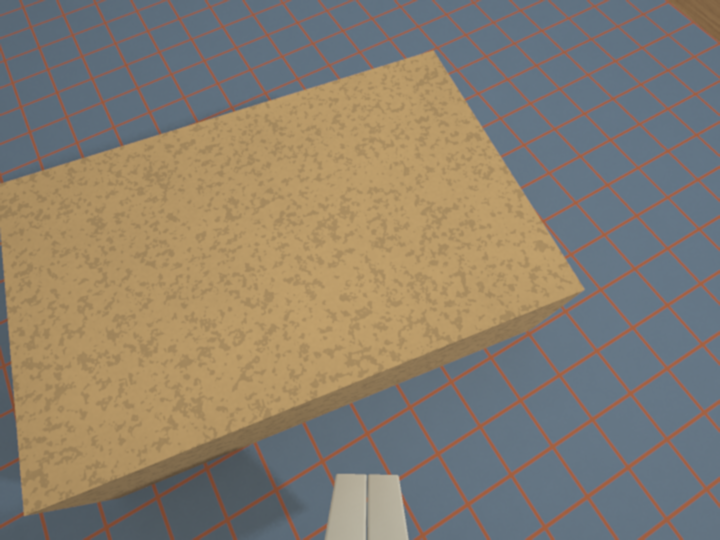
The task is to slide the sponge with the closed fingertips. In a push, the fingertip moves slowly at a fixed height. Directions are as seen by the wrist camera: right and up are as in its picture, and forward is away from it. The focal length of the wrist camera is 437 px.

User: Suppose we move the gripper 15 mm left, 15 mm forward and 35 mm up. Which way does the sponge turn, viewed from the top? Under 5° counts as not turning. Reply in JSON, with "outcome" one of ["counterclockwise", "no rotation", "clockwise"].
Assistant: {"outcome": "no rotation"}

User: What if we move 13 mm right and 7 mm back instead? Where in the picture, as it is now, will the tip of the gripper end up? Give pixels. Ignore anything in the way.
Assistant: (442, 527)

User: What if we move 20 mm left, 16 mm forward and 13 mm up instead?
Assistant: (278, 409)

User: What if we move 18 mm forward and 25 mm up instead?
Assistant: (365, 354)
